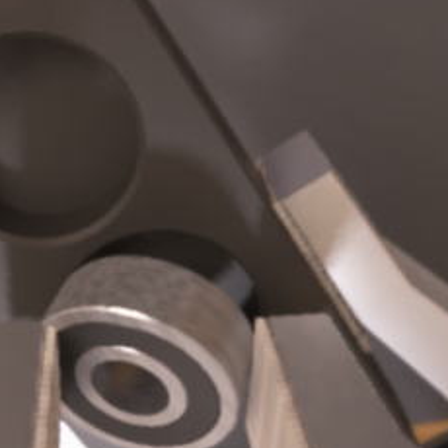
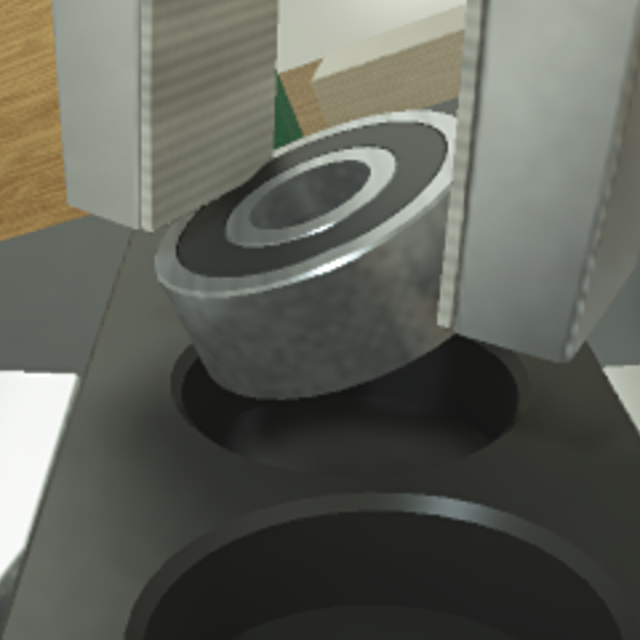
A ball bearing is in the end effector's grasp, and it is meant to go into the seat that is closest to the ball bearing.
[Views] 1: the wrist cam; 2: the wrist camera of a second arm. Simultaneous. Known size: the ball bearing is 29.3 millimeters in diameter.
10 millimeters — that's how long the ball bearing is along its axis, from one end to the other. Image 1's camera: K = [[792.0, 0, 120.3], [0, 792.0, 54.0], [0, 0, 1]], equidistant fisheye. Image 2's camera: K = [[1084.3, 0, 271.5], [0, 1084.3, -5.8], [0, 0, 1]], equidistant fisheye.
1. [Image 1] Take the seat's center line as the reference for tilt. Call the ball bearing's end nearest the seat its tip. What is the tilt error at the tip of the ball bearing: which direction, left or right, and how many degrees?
Right, 17.9°

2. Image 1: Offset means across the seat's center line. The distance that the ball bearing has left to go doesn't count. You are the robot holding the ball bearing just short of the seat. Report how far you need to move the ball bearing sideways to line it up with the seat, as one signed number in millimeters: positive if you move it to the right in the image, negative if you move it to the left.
+1.1 mm

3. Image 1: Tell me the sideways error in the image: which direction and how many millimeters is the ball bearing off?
Left, 1.1 mm

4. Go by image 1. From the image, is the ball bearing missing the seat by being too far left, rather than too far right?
Yes

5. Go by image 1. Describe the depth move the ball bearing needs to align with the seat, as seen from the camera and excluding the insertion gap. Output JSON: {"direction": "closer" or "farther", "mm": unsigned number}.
{"direction": "farther", "mm": 2.4}

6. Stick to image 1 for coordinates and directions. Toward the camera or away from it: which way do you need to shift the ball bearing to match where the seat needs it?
Away

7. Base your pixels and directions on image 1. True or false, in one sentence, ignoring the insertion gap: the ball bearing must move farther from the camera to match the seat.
True, it must move farther from the camera.

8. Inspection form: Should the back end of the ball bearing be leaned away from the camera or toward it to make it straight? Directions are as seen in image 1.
The back end should be leaned 15.4° toward the camera.
